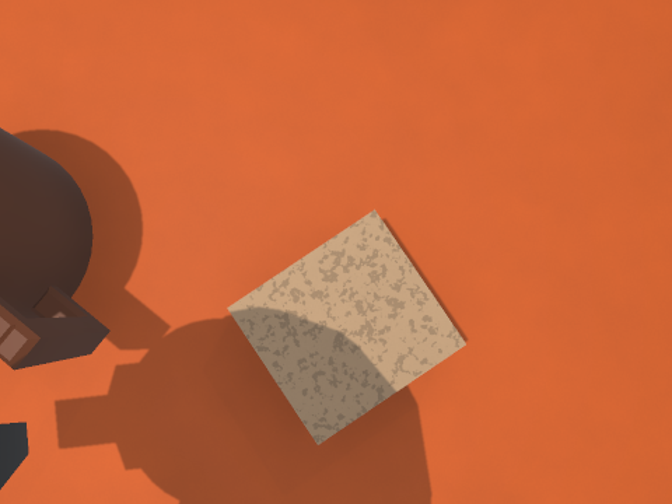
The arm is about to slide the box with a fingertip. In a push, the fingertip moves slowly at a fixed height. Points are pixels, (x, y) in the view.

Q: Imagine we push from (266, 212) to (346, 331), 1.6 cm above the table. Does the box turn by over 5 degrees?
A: No.
